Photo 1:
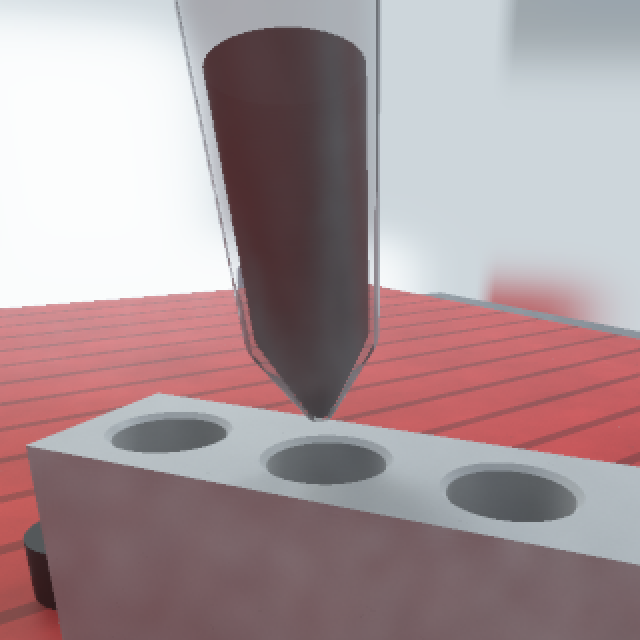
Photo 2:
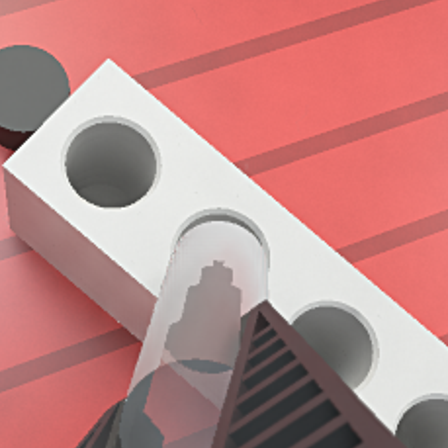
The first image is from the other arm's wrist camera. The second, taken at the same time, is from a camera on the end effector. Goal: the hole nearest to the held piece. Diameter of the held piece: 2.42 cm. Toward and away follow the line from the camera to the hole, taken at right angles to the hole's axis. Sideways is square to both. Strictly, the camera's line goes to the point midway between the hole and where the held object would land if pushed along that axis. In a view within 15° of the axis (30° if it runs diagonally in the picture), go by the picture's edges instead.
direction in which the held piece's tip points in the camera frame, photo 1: [-0.03, 0.57, 0.82]
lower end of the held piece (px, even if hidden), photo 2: (221, 248)
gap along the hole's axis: 11 mm
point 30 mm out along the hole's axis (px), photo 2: (240, 224)
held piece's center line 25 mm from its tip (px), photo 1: (310, 317)

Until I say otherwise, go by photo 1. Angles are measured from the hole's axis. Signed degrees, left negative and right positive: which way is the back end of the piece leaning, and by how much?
-3.1°

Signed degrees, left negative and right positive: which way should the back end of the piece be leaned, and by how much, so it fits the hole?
+3.1°

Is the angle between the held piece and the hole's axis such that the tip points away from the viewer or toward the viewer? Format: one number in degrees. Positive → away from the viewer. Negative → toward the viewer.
31.4

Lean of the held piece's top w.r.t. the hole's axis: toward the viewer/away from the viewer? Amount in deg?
31.4° toward

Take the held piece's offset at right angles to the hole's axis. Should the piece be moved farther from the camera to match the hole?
Yes

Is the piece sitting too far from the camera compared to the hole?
No
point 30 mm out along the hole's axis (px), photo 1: (325, 314)
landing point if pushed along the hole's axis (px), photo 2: (214, 259)
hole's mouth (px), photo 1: (326, 457)
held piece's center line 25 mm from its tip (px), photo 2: (217, 272)
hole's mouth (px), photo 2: (220, 256)
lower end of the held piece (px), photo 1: (319, 410)
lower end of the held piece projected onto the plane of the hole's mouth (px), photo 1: (320, 459)
